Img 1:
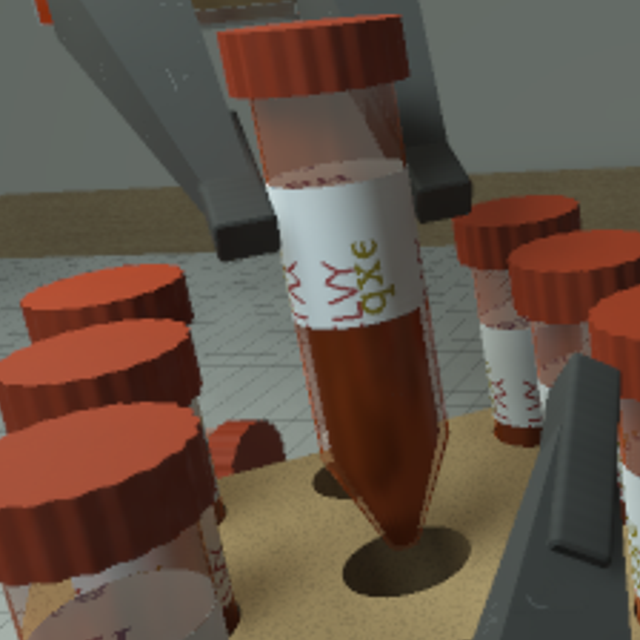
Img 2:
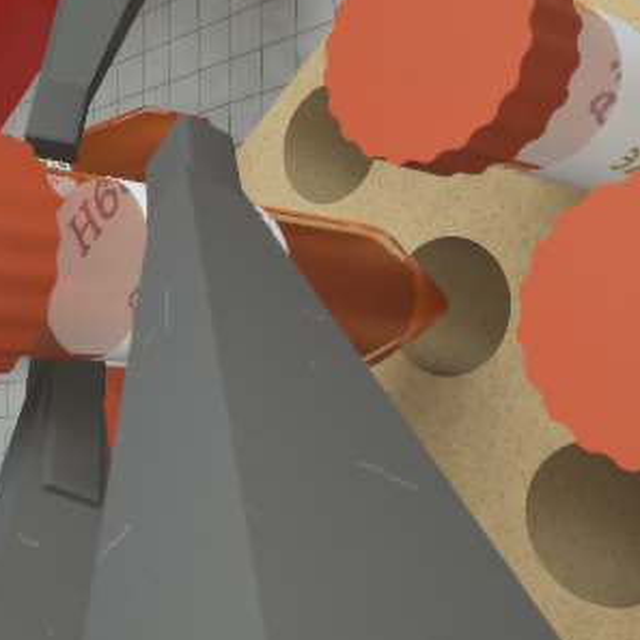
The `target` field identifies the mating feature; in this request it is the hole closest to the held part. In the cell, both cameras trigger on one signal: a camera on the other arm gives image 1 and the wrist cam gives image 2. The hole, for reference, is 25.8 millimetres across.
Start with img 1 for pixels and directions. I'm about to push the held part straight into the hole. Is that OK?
Yes. It's lined up and straight, so slide it straight in.
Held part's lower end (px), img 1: (404, 542)
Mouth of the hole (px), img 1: (407, 559)
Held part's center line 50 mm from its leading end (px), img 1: (362, 308)
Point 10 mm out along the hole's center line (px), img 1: (399, 516)
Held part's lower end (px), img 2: (433, 305)
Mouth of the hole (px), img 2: (446, 306)
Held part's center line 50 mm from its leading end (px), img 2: (232, 283)
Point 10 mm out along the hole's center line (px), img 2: (412, 302)
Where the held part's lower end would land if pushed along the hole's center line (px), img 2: (446, 306)
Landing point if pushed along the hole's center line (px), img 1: (407, 559)
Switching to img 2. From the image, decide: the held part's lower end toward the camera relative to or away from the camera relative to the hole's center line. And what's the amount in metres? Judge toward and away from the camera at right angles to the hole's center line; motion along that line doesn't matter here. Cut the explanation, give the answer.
0.000 m
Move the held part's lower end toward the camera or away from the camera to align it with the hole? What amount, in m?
0.000 m
